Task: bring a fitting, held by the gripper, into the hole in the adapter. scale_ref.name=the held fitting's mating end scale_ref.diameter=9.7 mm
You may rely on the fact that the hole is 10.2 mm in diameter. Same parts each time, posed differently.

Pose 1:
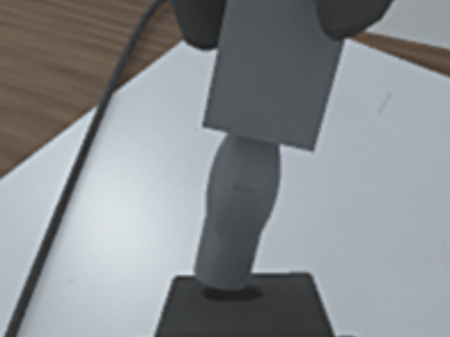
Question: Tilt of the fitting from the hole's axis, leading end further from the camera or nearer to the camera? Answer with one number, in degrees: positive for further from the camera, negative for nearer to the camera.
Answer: 9

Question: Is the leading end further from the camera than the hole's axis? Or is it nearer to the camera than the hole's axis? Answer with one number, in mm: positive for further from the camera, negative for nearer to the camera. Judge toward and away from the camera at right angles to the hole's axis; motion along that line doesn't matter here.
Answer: -1

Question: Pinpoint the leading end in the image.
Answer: [220, 277]

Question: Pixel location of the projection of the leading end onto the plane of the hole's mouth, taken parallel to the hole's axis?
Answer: [221, 293]

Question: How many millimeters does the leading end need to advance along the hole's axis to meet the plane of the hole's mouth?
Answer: 3 mm

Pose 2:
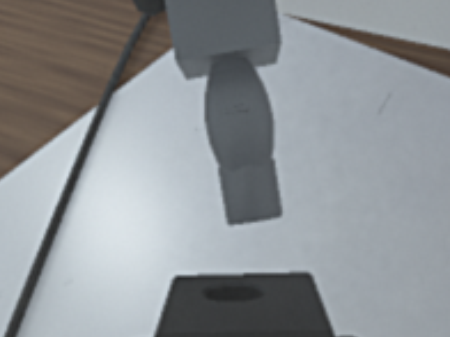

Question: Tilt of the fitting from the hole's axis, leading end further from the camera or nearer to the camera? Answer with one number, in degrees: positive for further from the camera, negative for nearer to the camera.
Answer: -8

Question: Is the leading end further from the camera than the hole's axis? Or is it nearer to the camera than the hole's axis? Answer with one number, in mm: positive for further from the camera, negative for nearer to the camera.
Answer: 3

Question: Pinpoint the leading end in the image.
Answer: [255, 220]

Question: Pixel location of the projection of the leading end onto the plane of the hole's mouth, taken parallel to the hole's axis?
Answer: [256, 286]

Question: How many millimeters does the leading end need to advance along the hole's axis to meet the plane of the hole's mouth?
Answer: 12 mm

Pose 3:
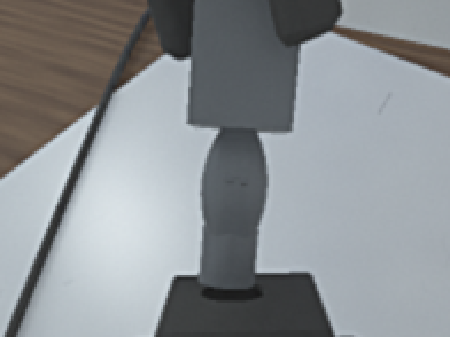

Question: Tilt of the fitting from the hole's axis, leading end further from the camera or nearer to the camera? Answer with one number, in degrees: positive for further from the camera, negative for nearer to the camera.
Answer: -6

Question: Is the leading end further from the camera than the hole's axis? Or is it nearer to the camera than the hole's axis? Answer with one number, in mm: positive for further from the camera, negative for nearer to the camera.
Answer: 2

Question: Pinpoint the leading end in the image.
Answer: [226, 283]

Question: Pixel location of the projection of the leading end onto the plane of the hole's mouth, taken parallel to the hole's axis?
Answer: [226, 288]

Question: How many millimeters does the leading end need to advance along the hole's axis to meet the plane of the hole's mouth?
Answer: 1 mm

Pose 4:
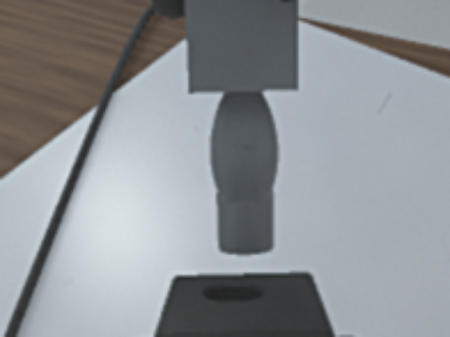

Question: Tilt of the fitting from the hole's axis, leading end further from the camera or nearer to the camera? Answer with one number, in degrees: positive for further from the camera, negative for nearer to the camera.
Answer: 0

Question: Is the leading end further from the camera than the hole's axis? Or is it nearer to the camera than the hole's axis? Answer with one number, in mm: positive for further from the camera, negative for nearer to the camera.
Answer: 3

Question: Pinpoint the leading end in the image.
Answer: [246, 248]

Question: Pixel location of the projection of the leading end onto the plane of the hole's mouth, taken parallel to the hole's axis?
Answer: [246, 286]

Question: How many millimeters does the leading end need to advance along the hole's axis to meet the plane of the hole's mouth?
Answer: 7 mm

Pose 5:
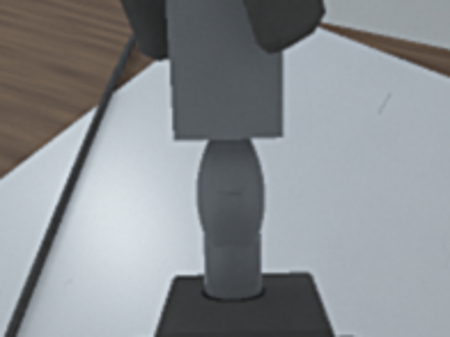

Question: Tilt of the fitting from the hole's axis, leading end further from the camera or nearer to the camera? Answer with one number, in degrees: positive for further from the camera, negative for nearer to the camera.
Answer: 0

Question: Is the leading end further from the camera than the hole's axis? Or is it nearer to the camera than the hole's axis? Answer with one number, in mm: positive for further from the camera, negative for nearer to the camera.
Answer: 0

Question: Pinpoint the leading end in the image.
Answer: [233, 290]

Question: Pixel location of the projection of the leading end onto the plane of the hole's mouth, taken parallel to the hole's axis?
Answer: [233, 291]

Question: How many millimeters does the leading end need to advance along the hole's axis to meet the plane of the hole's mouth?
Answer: 0 mm

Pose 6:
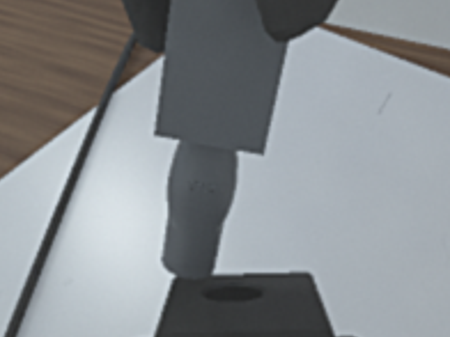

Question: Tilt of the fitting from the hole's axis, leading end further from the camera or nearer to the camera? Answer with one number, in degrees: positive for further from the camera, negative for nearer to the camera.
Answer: 16

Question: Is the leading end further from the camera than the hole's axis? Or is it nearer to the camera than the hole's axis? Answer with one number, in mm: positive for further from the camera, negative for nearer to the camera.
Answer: 6

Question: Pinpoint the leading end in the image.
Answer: [187, 264]

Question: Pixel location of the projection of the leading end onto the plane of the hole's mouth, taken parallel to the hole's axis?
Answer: [188, 284]

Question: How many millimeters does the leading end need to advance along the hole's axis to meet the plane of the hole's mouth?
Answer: 4 mm

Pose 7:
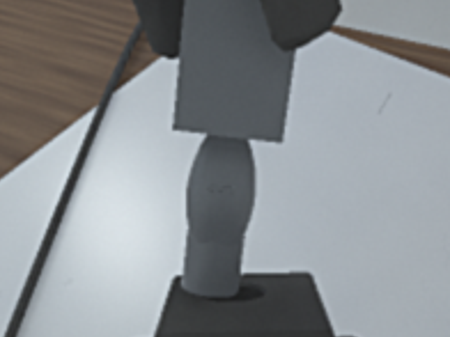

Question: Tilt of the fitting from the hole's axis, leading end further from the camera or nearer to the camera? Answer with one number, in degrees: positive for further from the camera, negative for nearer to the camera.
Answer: 0

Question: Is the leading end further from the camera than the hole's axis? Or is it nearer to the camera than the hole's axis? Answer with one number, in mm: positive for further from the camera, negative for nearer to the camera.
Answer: -1

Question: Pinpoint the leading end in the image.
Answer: [209, 288]

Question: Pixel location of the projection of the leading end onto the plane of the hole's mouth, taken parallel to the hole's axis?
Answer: [209, 293]

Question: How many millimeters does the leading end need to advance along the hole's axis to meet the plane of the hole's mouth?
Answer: 1 mm

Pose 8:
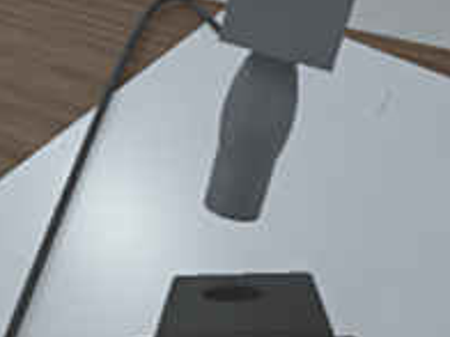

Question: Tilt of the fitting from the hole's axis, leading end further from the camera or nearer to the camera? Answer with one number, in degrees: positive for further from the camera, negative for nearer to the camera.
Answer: 9

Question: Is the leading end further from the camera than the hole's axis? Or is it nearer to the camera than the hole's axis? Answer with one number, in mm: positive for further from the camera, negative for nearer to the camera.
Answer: 0

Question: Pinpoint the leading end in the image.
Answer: [231, 211]

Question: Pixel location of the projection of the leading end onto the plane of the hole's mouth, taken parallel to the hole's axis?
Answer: [233, 291]

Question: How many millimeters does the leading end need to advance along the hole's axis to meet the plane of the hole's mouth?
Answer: 14 mm
